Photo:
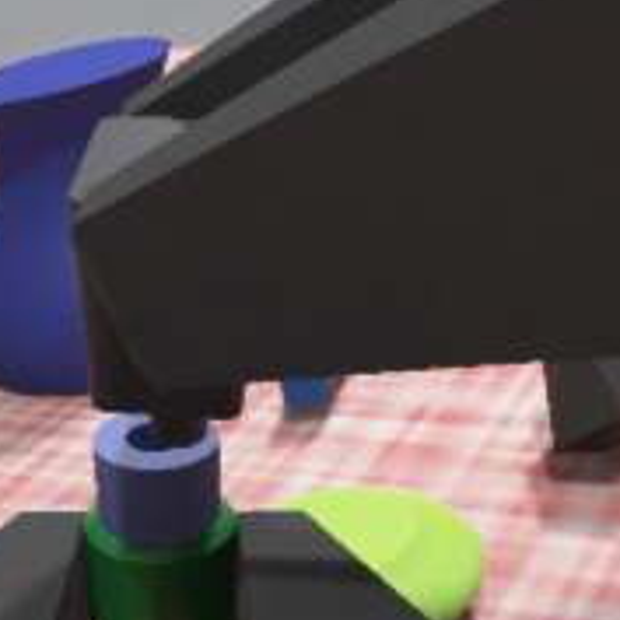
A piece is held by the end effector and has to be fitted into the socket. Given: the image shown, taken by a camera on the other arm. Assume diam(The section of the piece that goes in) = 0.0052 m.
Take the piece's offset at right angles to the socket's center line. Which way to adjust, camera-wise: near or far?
Far.
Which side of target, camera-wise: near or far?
Near.
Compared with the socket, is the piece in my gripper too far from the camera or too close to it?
It's too close to the camera.
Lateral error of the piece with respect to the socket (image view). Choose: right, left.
Right
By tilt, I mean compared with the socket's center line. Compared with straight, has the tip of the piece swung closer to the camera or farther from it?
farther
